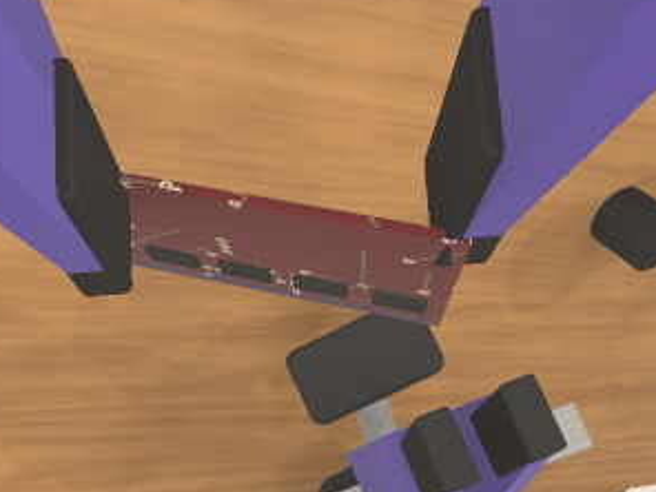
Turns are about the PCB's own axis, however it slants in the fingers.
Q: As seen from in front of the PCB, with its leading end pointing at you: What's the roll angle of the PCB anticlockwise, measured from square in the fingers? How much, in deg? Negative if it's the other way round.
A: 18

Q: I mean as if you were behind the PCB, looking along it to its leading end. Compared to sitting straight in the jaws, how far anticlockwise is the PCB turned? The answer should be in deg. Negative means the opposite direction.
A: -18
